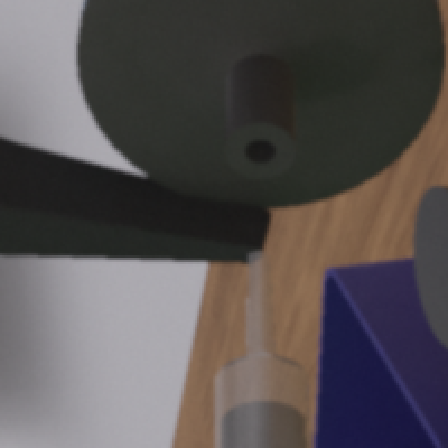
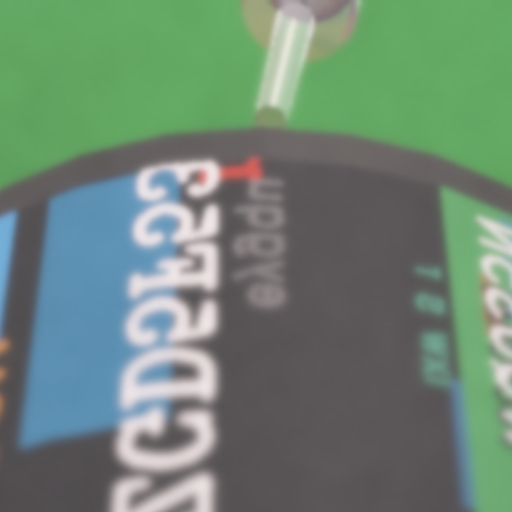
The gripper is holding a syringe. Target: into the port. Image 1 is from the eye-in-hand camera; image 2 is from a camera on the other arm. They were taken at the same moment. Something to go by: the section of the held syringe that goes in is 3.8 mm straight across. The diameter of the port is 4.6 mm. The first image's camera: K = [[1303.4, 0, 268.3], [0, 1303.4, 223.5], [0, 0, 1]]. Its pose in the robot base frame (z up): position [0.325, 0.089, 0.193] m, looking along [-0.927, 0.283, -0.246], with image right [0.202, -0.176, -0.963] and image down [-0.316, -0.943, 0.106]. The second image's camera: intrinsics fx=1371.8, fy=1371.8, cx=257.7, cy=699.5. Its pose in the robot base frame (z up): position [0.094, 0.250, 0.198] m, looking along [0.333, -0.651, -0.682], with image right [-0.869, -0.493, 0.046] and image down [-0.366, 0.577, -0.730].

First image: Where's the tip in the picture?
(259, 257)
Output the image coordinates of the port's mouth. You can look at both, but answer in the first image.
(260, 151)
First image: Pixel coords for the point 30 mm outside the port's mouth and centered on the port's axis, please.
(259, 290)
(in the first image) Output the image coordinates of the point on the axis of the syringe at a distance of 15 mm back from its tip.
(261, 347)
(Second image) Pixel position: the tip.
(270, 120)
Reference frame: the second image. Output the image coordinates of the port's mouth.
(258, 284)
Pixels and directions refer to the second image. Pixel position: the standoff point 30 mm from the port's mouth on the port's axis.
(258, 69)
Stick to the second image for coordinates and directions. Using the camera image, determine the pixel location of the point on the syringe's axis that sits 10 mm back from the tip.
(285, 60)
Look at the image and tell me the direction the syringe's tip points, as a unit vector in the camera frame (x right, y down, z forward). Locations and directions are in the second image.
[-0.15, 0.81, -0.56]
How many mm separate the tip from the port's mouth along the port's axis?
22 mm
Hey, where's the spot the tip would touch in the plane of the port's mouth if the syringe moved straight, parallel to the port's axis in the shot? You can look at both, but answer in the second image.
(271, 285)
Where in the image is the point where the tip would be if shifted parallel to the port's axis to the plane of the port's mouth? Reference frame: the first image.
(260, 157)
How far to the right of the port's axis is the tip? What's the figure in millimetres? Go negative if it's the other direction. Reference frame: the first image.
0
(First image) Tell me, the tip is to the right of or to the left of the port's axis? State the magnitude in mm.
0 mm
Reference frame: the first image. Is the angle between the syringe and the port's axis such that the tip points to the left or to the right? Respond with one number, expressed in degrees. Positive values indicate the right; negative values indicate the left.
-1
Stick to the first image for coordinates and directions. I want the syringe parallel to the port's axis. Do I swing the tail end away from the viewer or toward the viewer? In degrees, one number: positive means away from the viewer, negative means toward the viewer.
-9
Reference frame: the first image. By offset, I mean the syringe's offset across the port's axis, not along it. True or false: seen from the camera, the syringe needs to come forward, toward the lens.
True
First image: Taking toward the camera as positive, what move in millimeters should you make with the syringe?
1 mm
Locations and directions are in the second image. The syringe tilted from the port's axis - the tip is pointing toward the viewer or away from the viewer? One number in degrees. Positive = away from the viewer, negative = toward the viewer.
-3
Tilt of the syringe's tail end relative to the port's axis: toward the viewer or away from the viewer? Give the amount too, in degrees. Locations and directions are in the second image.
3° away
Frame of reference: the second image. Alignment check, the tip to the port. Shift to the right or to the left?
left
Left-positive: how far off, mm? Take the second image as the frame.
-1 mm
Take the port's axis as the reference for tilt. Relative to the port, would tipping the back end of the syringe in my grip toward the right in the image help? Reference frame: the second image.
No
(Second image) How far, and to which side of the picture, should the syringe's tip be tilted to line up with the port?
9° to the right
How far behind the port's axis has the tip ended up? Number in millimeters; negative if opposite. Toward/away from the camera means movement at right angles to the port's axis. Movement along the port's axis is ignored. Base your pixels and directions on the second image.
0
